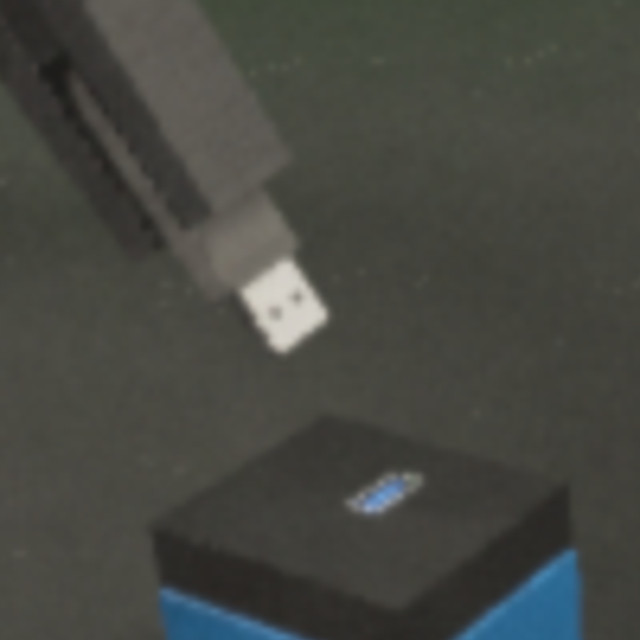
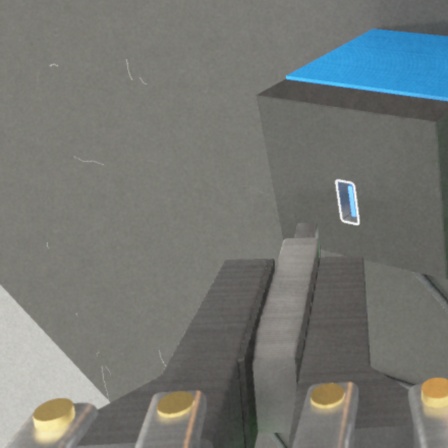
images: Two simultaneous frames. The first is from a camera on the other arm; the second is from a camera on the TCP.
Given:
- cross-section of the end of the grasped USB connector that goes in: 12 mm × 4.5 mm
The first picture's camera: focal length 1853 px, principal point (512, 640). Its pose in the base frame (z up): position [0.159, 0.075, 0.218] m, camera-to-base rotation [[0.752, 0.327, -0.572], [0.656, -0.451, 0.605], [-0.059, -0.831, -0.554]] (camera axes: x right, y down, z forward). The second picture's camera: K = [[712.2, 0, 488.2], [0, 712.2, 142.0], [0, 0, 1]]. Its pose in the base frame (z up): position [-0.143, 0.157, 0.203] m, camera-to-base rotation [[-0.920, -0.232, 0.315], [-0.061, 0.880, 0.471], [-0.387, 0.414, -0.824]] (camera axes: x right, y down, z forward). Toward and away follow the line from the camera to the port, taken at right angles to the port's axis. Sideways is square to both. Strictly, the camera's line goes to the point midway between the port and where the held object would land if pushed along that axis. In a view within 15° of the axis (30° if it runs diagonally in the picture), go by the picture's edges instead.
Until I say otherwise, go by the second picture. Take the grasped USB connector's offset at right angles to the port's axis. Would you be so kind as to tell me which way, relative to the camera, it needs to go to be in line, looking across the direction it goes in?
Away from the camera
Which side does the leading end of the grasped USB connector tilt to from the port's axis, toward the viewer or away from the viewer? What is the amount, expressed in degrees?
away, 28°
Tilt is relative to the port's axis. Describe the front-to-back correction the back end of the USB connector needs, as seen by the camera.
Leaning away from the camera
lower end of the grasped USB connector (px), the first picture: (299, 339)
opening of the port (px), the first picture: (385, 492)
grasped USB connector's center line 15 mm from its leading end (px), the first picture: (246, 260)
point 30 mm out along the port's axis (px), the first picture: (368, 332)
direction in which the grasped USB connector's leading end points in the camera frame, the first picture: [0.53, 0.80, 0.29]
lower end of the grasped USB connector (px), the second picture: (308, 246)
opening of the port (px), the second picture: (347, 202)
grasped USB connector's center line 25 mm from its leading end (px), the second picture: (296, 303)
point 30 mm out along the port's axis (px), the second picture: (279, 262)
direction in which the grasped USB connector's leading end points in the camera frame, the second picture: [-0.14, -0.32, 0.94]
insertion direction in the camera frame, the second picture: [0.39, -0.41, 0.82]
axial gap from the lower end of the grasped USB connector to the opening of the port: 29.5 mm
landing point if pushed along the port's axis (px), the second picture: (374, 187)
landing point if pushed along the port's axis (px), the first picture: (320, 495)
